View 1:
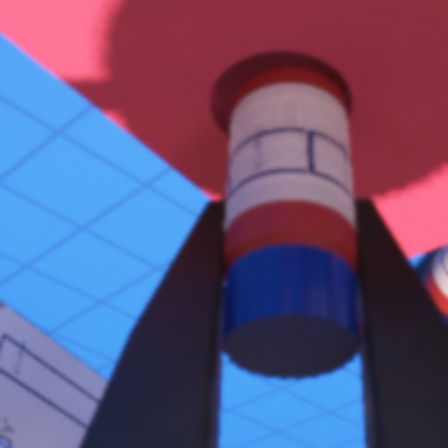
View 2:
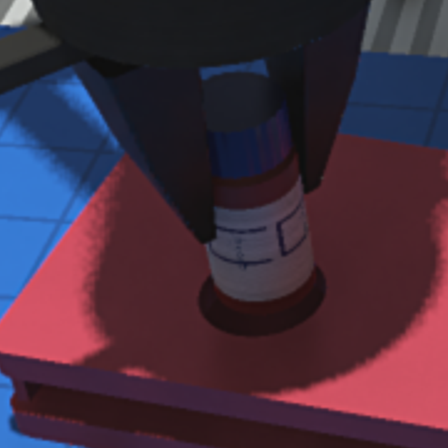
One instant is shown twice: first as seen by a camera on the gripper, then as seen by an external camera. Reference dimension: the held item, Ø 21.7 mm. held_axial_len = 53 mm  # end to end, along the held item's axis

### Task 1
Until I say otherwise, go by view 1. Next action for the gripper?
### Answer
It's lined up and straight, so slide it straight in.
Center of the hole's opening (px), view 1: (280, 105)
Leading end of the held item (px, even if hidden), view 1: (289, 103)
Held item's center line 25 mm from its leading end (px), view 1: (290, 204)
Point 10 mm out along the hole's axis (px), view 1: (280, 142)
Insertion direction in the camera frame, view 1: [0.00, -0.73, 0.68]
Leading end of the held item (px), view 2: (266, 286)
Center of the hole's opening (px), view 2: (262, 292)
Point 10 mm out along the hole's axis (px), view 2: (256, 259)
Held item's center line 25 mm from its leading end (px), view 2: (251, 202)
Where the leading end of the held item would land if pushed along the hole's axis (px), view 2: (267, 287)
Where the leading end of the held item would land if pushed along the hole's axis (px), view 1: (289, 102)
